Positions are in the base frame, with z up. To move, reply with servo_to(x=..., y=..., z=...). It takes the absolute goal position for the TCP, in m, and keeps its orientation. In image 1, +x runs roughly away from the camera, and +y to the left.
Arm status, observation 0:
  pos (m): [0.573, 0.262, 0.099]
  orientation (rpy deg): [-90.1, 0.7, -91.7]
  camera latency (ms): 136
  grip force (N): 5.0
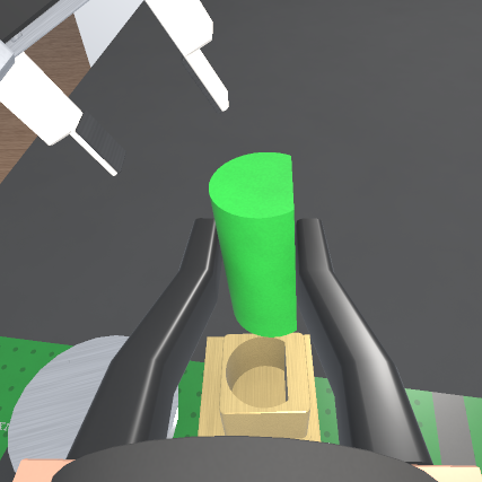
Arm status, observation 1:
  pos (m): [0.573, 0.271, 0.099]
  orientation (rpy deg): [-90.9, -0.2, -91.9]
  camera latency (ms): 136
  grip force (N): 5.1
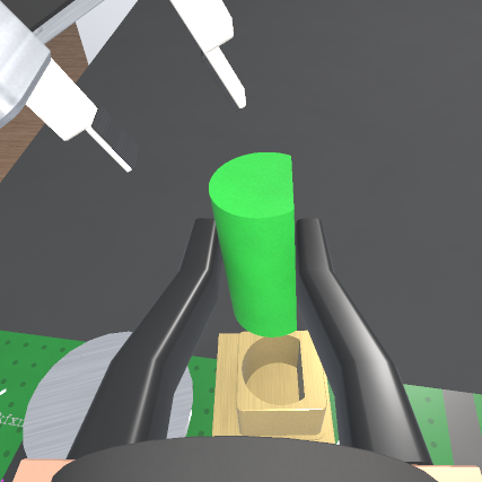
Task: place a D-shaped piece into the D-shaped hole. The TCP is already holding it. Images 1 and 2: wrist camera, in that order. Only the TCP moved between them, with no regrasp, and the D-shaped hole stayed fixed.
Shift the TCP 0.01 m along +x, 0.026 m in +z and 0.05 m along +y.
servo_to(x=0.583, y=0.321, z=0.125)
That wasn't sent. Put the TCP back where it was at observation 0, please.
servo_to(x=0.573, y=0.262, z=0.099)
